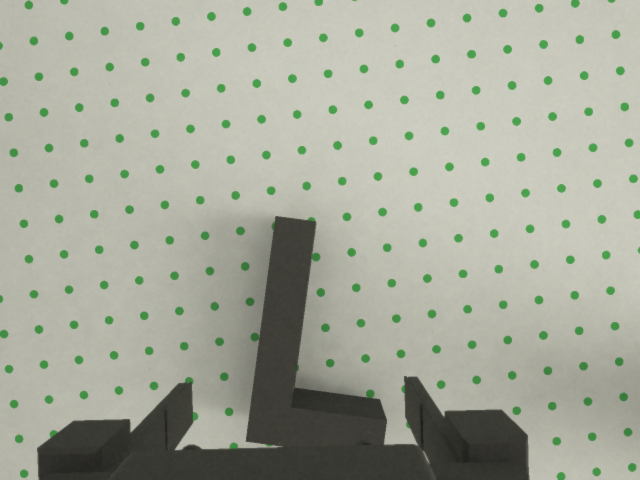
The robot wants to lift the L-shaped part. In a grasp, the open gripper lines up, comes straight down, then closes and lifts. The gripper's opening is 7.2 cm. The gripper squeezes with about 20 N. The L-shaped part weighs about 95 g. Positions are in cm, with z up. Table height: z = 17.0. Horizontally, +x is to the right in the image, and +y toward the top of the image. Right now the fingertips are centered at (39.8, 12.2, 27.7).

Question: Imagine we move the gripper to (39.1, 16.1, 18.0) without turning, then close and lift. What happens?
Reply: It's held firmly, and lifts cleanly.

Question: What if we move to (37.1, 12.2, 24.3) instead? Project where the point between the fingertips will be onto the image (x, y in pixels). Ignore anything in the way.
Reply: (238, 366)

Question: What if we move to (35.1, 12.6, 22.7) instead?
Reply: (203, 347)

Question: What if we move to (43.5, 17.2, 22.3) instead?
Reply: (382, 246)

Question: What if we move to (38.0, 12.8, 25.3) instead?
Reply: (256, 360)

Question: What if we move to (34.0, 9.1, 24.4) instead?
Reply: (164, 440)

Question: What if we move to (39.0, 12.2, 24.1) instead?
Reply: (284, 365)

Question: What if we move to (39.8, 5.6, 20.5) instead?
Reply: (306, 469)

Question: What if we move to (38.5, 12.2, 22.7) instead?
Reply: (275, 355)
